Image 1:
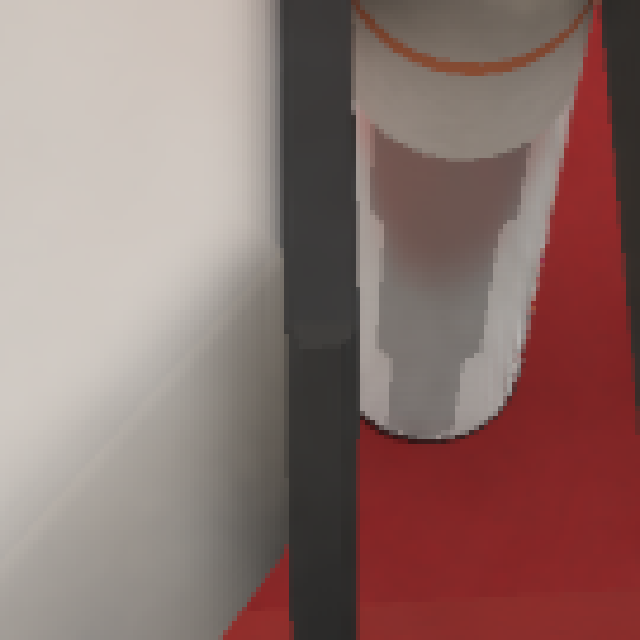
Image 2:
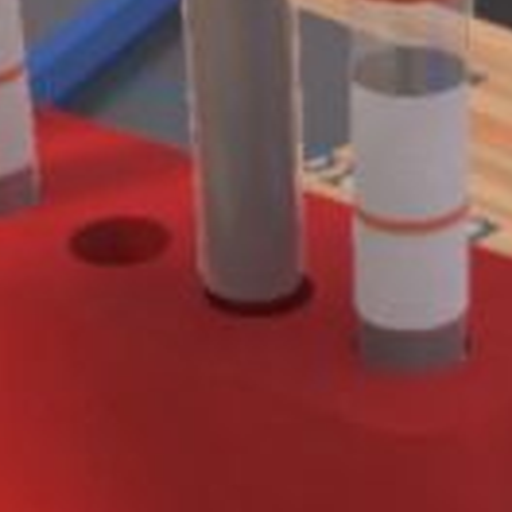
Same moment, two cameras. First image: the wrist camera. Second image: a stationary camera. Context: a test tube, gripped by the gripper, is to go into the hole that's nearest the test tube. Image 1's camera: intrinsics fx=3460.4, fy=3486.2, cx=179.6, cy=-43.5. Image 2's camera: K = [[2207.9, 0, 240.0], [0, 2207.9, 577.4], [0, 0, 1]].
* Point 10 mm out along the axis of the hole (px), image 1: (431, 287)
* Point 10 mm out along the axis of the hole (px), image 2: (254, 190)
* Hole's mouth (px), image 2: (259, 290)
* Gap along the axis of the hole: 1.6 mm
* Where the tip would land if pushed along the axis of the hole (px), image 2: (254, 293)
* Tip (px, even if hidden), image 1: (427, 351)
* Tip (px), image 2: (253, 277)
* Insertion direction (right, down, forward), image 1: [0.03, 0.39, 0.92]
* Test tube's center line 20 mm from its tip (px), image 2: (242, 68)

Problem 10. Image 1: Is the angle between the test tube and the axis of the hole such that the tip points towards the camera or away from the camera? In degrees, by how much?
0°
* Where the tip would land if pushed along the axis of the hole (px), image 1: (426, 360)
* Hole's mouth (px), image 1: (425, 348)
